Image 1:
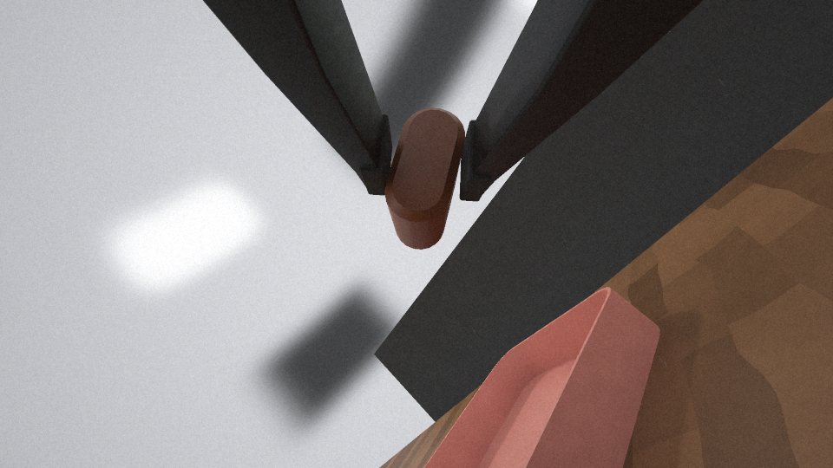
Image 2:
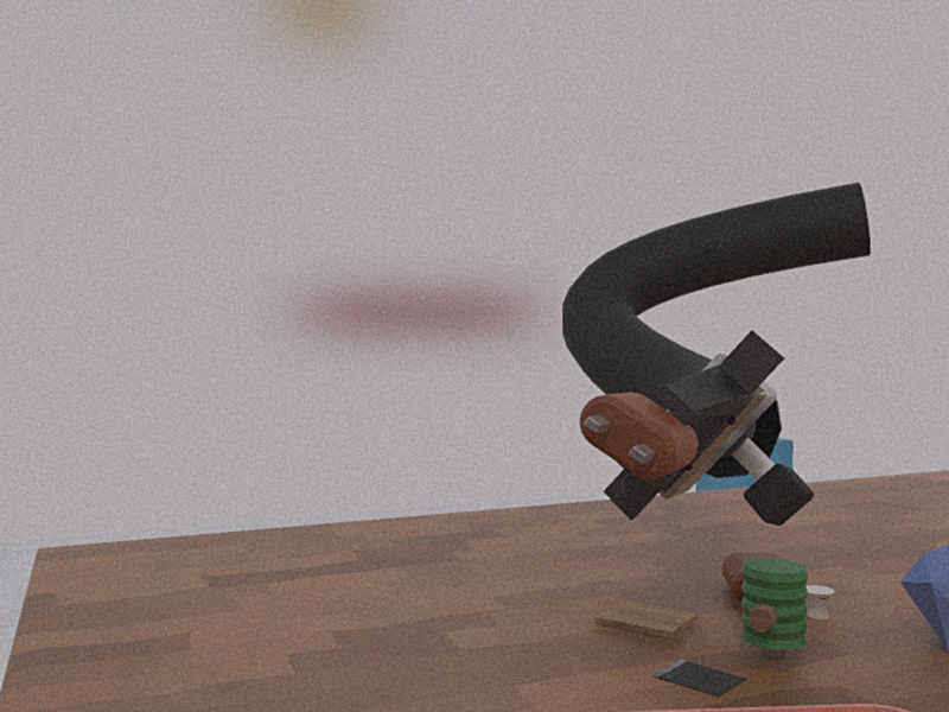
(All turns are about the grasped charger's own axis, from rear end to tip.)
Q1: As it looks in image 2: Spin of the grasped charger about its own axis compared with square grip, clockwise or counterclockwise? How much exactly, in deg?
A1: counterclockwise, 11°

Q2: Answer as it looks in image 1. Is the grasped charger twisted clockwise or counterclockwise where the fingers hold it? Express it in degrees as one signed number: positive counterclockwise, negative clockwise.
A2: -11

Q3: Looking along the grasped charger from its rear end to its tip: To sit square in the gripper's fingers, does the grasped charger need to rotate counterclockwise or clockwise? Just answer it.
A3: counterclockwise
